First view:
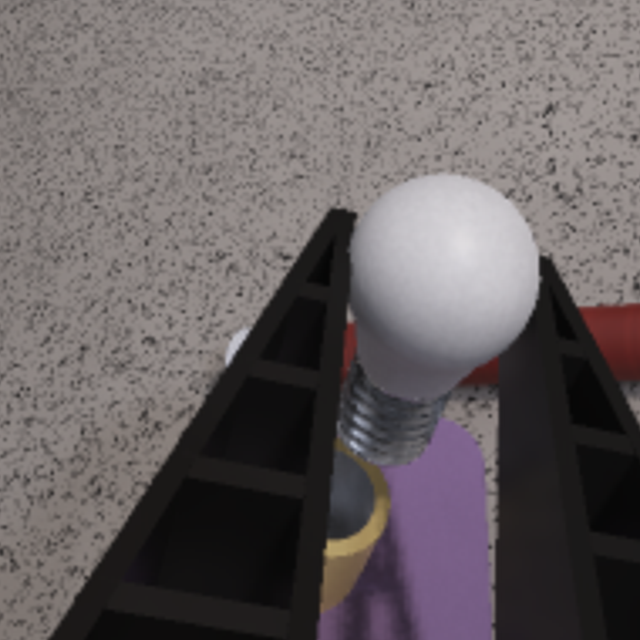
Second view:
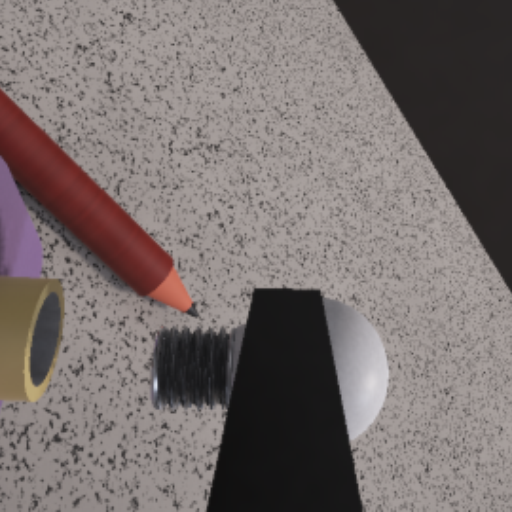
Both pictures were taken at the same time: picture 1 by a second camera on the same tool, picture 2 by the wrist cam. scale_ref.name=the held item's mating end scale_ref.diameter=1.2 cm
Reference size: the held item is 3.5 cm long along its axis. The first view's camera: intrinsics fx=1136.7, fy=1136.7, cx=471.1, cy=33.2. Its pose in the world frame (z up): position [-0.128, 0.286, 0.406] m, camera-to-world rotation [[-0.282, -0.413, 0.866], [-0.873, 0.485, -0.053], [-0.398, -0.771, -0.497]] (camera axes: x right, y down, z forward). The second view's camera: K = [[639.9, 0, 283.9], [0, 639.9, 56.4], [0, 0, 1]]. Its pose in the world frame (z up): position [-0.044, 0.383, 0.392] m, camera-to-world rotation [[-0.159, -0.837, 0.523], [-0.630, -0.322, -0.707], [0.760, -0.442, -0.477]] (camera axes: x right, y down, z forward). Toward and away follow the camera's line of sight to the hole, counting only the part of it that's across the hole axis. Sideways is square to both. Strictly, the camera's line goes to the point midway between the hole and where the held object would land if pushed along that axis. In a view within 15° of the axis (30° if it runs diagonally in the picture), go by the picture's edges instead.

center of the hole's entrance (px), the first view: (324, 491)
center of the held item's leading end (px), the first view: (381, 425)
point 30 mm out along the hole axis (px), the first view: (399, 332)
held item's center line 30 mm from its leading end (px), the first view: (455, 238)
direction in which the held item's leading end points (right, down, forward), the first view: [-0.29, 0.82, 0.49]
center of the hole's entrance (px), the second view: (46, 338)
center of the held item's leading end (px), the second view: (158, 366)
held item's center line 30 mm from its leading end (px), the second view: (352, 369)
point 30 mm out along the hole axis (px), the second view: (240, 346)
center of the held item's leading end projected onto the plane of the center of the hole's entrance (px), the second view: (43, 361)
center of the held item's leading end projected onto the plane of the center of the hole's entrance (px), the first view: (338, 514)

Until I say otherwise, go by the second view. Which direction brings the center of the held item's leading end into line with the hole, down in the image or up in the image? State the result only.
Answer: up

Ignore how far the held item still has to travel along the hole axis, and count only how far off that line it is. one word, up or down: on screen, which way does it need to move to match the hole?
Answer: up

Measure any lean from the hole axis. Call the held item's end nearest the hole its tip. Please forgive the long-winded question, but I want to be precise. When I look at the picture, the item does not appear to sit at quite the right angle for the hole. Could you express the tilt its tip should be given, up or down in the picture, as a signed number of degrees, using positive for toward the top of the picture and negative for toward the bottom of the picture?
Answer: +2°

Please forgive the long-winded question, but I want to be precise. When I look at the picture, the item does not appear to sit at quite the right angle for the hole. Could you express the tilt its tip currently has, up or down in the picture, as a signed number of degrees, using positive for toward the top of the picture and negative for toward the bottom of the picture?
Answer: -2°

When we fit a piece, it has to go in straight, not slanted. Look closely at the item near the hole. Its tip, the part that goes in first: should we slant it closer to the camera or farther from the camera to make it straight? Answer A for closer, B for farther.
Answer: A

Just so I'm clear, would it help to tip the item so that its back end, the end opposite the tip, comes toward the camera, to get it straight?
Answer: No

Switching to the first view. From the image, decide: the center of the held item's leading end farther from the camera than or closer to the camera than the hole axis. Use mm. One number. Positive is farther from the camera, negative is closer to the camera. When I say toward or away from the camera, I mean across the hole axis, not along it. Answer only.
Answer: -2.0

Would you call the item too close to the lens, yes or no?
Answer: Yes
